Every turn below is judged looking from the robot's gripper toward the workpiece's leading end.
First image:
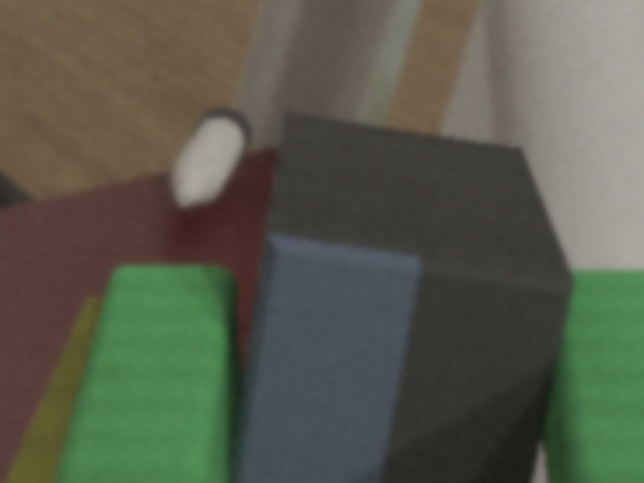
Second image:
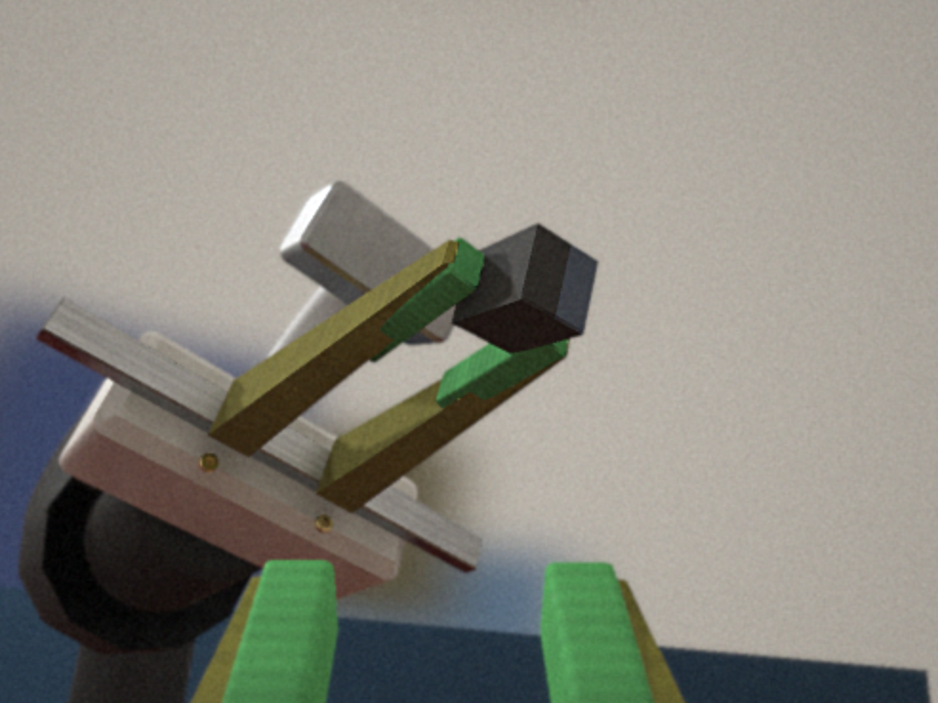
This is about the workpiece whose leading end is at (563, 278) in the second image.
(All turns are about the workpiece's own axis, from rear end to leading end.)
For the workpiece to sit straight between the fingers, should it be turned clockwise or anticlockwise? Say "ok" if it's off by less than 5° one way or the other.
Anticlockwise
